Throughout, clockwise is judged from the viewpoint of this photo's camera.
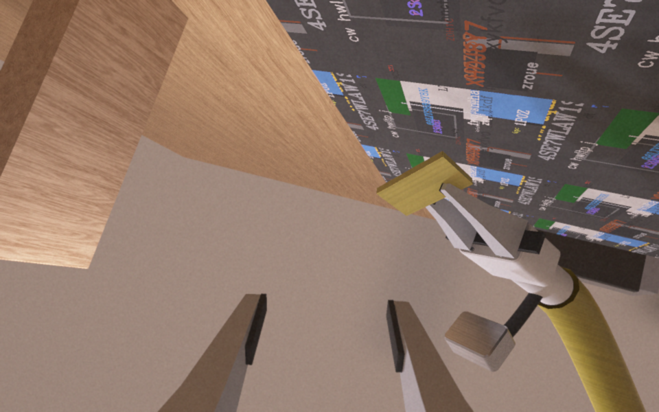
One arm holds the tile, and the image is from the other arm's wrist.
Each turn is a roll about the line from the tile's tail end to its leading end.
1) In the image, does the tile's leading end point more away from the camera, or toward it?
toward

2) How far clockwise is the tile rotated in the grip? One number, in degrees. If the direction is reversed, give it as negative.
-30
